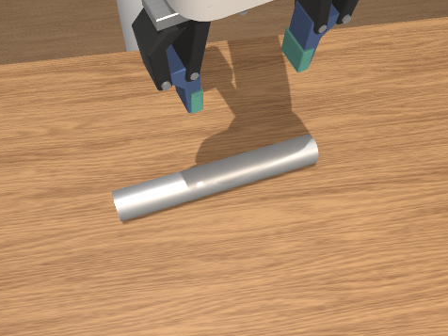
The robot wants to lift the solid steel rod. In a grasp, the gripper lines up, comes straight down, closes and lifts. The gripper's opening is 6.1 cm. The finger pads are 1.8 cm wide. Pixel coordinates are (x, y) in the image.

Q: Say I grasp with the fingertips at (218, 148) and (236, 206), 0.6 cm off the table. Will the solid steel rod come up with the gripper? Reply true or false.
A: true
